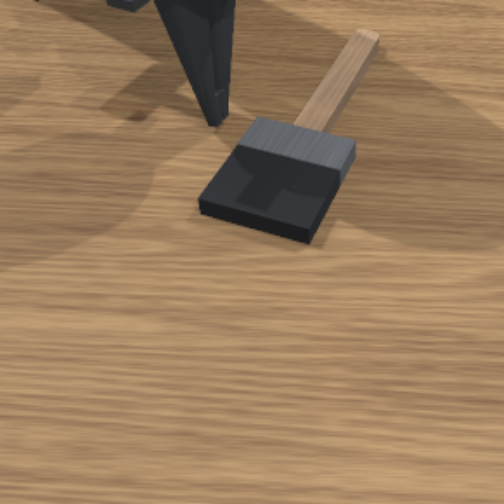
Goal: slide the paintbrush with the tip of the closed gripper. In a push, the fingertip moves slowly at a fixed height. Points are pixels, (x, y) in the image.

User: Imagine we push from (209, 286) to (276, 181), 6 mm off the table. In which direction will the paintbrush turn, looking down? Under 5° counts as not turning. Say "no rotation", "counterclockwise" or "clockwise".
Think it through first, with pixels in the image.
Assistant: In the image, it goes mostly up.
The center of mass is at (305, 138).
The push's line passes through the center of mass.
Pushing up, through the center of mass, slides it with almost no turn.
Answer: no rotation
